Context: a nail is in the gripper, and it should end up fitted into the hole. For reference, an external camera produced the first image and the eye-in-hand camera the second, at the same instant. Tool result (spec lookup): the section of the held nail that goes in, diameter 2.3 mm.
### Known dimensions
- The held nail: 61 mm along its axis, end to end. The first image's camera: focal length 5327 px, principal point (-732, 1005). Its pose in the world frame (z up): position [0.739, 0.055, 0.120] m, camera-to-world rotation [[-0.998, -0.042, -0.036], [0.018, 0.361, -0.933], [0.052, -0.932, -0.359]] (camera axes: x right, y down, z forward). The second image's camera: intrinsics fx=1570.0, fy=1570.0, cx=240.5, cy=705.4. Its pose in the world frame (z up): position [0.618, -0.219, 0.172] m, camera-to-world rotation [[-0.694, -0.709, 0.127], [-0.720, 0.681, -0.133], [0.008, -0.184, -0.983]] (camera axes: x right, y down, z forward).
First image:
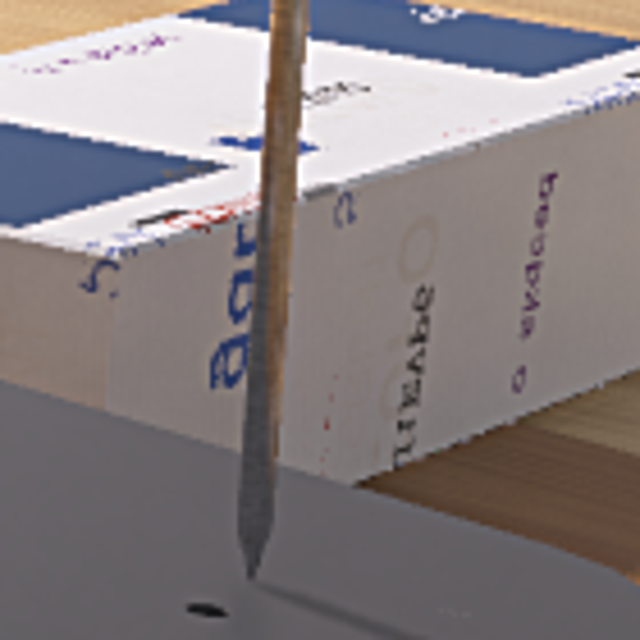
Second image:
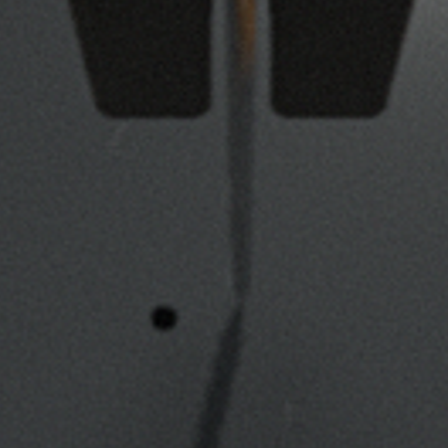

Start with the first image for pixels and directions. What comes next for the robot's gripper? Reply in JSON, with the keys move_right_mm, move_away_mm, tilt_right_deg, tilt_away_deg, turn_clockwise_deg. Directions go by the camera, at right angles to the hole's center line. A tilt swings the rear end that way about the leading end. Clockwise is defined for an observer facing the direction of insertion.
{"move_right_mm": -2.4, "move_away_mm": -7.5, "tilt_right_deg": 3, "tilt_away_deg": -1, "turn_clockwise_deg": 0}
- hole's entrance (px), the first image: (208, 610)
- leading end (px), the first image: (250, 579)
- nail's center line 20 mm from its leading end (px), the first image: (272, 265)
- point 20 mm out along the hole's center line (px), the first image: (246, 293)
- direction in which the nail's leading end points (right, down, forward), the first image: [-0.01, 0.94, 0.33]
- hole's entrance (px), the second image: (163, 318)
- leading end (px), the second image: (240, 300)
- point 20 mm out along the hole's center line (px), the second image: (154, 219)
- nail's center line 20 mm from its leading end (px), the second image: (240, 186)
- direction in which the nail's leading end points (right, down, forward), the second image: [0.00, 0.24, 0.97]
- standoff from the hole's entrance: 0 mm
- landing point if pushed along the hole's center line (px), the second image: (240, 300)
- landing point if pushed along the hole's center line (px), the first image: (250, 581)
